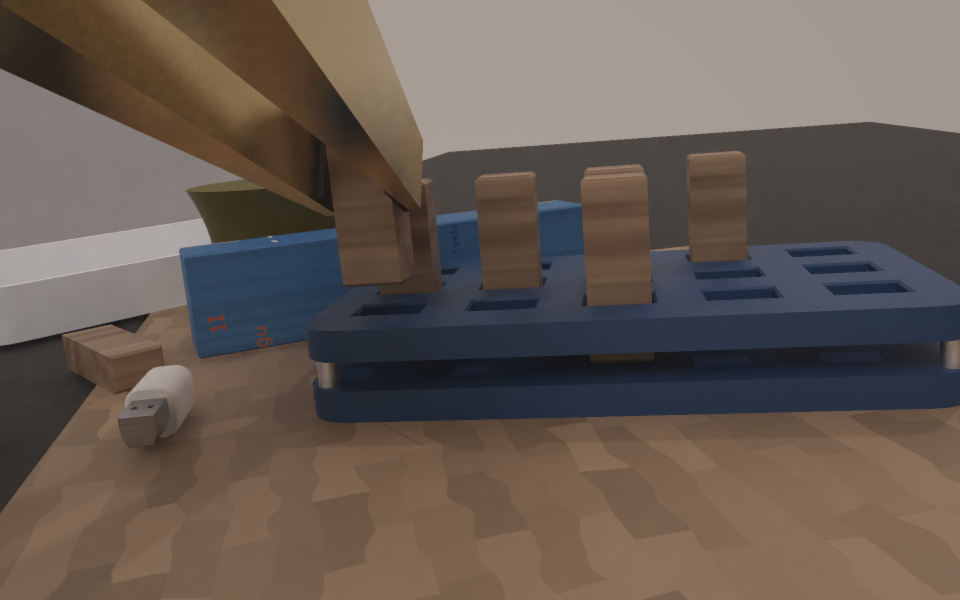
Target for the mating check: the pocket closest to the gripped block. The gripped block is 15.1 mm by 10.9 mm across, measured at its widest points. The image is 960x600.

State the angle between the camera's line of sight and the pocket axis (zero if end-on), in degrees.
78°

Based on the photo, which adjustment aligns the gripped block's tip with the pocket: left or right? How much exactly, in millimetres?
Right, 2 mm

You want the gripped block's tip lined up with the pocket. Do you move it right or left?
Right

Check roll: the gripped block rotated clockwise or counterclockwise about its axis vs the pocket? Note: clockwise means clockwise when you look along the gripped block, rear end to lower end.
Clockwise

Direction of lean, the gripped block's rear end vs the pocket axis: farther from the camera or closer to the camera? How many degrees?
Farther, 2°

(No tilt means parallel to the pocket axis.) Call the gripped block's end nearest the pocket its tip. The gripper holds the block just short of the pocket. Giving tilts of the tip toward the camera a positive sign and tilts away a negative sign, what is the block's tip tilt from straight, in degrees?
+2°

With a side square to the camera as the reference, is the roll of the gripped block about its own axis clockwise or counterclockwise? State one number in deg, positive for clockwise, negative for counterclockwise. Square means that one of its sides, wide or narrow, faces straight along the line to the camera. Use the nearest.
+22

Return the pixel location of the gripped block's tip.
(380, 282)

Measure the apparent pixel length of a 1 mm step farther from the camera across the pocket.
0.9

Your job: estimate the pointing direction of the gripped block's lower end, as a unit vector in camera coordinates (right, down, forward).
[0.10, 0.98, 0.18]

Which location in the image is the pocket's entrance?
(390, 308)

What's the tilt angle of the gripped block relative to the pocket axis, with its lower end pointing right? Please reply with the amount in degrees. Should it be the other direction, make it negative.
+1
